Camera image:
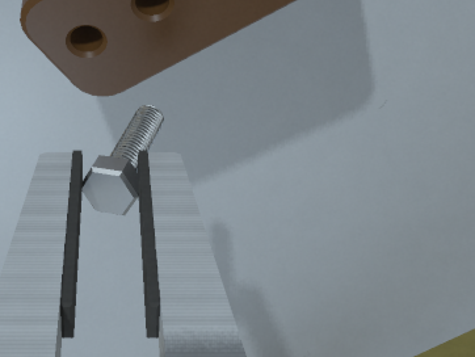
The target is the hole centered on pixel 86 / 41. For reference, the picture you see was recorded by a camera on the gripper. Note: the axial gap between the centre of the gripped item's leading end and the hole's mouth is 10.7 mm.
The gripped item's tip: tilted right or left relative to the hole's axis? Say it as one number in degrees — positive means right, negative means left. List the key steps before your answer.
Tip at x=150, y=117
20 mm back along its center line: x=118, y=174
If it were straight, that would be at x=154, y=194
The difference has a component of 36.4 px left
At about 5.66 px/mm, that's 36.4 / 5.66 = 6.4 mm
Its rear end leans asin(6.4 / 20) = 19° that way, so its tip points right
Answer: 19
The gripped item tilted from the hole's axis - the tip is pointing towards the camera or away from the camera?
Away
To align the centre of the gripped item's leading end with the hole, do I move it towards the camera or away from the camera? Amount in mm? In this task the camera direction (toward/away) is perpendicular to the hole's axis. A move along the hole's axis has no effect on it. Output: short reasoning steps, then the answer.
Tip at x=150, y=117, hole at x=86, y=41
Gap along the axis ≈ 10.7 mm
Pushed straight in, it lands at x=148, y=81
Its miss has a component of 40.7 px away from the camera
Scale that way ≈ 3.84 px/mm
Offset = 40.7 / 3.84 = 10.6 mm
Answer: 10.6 mm towards
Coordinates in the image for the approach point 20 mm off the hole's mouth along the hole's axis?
x=83, y=110
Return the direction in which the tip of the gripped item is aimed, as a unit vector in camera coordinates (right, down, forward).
[0.33, -0.50, 0.80]
